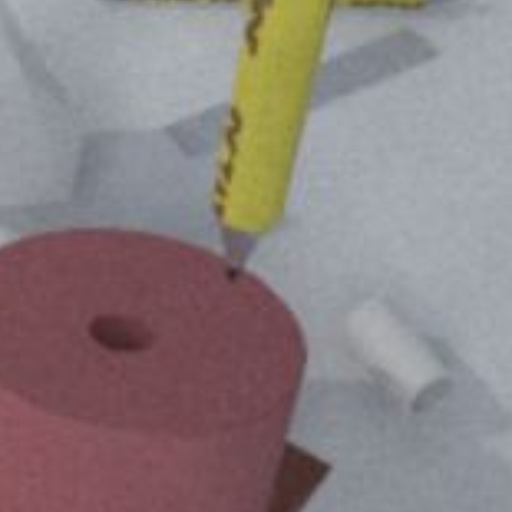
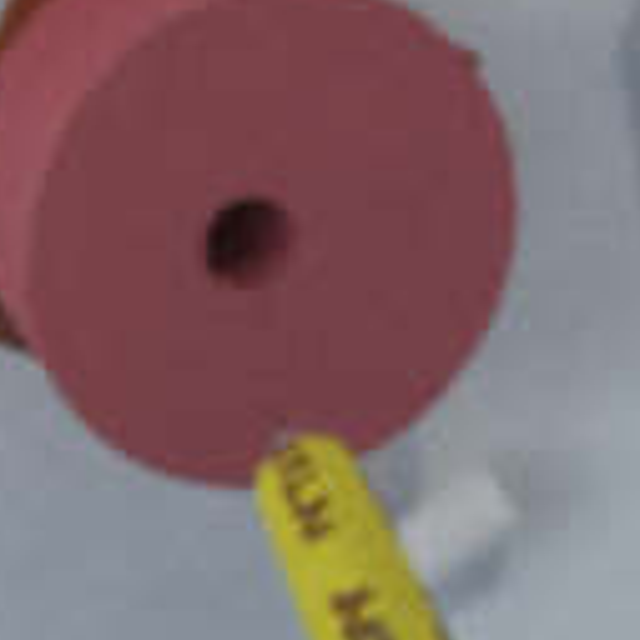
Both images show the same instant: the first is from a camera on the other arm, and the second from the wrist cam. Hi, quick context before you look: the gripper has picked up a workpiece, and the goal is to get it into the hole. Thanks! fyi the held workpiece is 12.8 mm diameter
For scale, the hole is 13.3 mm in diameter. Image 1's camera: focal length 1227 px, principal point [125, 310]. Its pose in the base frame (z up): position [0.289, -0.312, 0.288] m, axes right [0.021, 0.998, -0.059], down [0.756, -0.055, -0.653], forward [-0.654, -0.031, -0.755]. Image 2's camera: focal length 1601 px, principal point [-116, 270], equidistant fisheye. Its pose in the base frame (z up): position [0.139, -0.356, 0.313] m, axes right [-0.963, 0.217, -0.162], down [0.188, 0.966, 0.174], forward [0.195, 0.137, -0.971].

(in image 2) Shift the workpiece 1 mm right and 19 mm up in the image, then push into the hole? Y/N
No. Swing the workpiece's back end 10.2° right, pivoting on its leading end. Then make that move, and slide it straight in.
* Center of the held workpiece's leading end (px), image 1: [231, 279]
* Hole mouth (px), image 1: [121, 332]
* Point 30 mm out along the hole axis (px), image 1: [143, 201]
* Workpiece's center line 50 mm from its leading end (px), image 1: [280, 52]
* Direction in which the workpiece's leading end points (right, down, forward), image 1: [-0.10, 0.71, 0.69]
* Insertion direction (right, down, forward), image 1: [-0.13, 0.82, 0.56]
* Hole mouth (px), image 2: [249, 243]
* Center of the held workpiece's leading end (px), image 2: [281, 426]
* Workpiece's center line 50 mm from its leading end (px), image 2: [371, 624]
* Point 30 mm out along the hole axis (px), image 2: [336, 318]
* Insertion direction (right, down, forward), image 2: [-0.13, -0.31, 0.94]
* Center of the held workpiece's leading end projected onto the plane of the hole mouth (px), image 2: [235, 375]
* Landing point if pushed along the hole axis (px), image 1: [214, 355]
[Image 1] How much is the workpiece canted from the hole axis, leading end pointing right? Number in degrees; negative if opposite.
+0.5
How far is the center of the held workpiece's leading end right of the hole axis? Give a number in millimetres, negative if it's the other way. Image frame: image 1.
+19
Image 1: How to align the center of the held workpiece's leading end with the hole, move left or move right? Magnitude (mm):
Left, 19 mm
